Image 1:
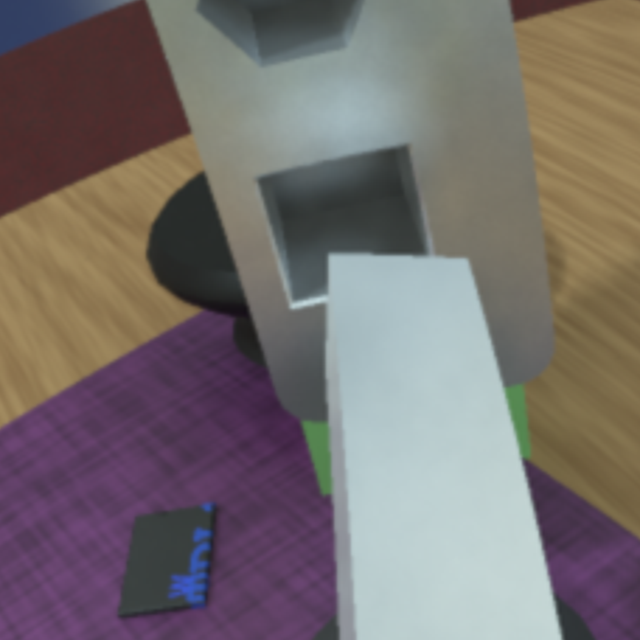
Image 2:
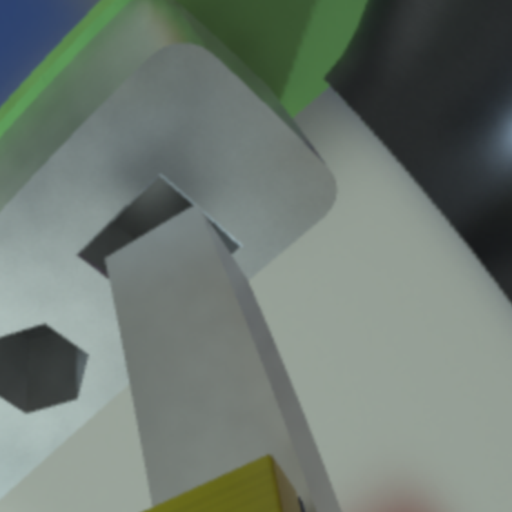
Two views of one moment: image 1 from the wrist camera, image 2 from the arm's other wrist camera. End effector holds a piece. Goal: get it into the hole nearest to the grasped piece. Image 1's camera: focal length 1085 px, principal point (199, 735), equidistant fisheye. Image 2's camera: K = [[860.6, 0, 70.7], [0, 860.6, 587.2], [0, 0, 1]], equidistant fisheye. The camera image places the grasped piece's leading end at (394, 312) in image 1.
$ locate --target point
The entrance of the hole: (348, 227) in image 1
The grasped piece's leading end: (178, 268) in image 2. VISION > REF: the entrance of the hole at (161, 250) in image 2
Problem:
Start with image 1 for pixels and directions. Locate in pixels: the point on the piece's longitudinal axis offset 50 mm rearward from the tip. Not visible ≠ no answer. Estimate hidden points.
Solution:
(427, 536)
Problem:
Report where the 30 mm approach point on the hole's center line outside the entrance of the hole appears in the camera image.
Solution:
(371, 318)
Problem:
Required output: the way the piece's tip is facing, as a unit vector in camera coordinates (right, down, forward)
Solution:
[0.05, -0.81, 0.58]
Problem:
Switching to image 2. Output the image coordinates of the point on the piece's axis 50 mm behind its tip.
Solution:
(230, 433)
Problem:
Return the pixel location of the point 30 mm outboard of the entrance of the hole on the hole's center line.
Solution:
(176, 320)
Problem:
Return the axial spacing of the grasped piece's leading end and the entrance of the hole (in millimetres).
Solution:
21 mm
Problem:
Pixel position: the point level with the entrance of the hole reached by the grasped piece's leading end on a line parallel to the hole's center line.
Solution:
(167, 223)
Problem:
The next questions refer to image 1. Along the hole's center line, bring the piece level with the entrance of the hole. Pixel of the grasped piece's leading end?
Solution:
(376, 251)
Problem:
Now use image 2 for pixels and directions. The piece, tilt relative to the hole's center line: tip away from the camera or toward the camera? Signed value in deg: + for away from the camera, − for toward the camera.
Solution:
-2
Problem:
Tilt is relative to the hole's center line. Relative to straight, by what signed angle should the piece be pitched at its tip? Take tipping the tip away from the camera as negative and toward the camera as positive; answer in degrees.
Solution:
-2°
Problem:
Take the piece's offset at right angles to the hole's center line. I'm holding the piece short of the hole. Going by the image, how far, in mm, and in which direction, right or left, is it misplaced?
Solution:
3 mm, right
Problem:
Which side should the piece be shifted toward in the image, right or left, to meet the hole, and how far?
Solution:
Left, 3 mm
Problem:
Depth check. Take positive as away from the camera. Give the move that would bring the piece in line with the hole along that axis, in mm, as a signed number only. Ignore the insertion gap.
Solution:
+6
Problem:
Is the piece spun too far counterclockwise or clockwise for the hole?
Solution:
Clockwise
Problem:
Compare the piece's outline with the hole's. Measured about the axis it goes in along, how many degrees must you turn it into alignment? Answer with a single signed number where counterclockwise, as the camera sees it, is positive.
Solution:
+14 degrees
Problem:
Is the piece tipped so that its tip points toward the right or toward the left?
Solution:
Its tip points toward the left.
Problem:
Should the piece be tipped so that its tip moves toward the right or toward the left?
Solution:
Its tip should move toward the right.
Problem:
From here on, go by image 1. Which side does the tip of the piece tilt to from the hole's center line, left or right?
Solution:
Right
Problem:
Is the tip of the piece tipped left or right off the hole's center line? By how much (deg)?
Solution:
Right, 3°
